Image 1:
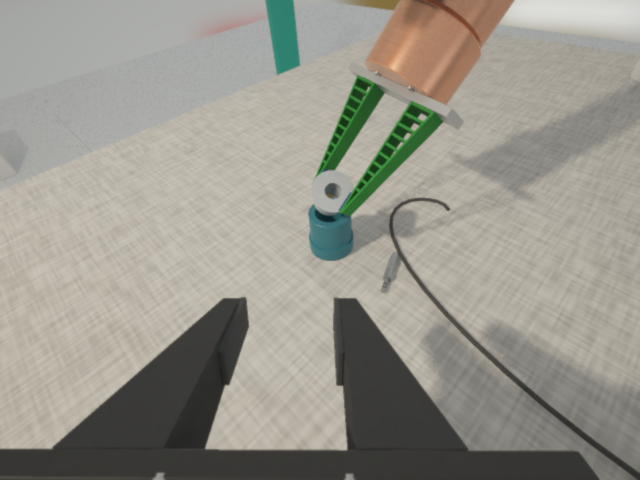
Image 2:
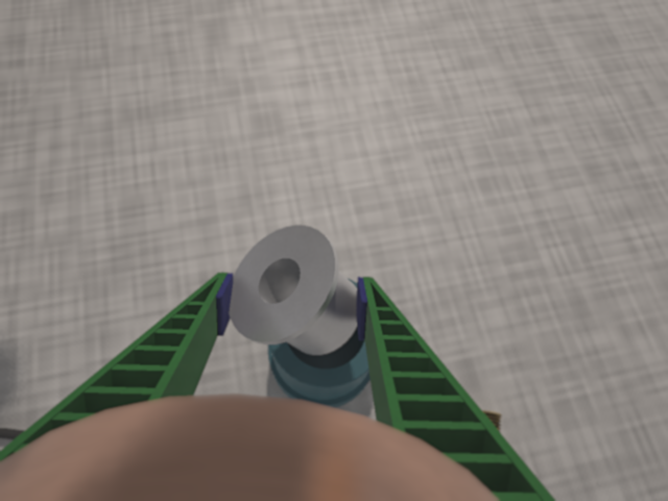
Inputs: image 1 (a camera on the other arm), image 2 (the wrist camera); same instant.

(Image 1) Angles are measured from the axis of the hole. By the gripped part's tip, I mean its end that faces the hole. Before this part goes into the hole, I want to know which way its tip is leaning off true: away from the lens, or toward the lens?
Away from the lens
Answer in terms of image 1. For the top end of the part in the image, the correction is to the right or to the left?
left
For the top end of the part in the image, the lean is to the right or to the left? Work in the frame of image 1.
right
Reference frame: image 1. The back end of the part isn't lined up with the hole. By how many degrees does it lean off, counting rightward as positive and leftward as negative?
+9°
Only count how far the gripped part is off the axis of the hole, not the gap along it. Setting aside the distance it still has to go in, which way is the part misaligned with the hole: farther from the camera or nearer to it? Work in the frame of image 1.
Nearer
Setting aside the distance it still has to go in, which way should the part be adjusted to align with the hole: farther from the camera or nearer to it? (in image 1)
Farther
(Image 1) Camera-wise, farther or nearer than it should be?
Nearer
